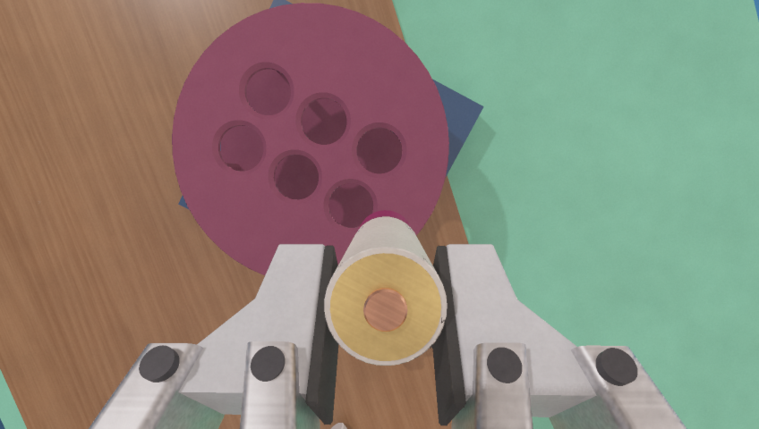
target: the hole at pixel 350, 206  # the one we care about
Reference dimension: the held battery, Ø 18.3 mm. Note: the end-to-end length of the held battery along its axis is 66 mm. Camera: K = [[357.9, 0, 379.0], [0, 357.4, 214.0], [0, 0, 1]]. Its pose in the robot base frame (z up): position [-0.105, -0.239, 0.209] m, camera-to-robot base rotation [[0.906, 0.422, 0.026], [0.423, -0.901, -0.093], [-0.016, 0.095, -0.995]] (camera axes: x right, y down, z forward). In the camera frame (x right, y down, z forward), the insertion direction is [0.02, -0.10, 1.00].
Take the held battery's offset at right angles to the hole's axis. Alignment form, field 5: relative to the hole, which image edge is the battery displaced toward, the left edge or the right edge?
Right edge

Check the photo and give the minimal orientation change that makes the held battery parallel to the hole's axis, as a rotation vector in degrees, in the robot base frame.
[0, 0, 0]

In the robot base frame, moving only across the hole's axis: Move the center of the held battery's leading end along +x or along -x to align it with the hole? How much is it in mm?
16.6 mm -x

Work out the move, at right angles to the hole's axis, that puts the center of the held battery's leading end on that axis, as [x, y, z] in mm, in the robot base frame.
[-16.6, 1.2, 0.0]

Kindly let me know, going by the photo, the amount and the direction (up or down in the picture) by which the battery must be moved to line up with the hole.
Up, 8.1 mm

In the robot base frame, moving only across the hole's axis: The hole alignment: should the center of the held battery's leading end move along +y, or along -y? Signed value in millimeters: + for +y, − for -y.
1.2
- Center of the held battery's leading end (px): (385, 237)
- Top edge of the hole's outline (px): (350, 183)
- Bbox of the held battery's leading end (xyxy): [357, 210, 413, 264]
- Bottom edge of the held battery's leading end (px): (385, 264)
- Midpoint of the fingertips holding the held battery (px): (385, 268)
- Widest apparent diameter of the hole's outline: 46 px
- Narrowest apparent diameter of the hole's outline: 45 px
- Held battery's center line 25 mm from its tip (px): (385, 253)
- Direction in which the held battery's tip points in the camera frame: [0.02, -0.10, 1.00]
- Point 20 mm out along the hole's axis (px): (345, 210)
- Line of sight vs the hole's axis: 7°

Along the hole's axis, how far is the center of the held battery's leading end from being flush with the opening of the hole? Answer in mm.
Hard to tell from nearly end-on: probably 20 to 36 mm. A look from the side would settle it.
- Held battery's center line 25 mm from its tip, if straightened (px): (385, 253)
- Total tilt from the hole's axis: 0°
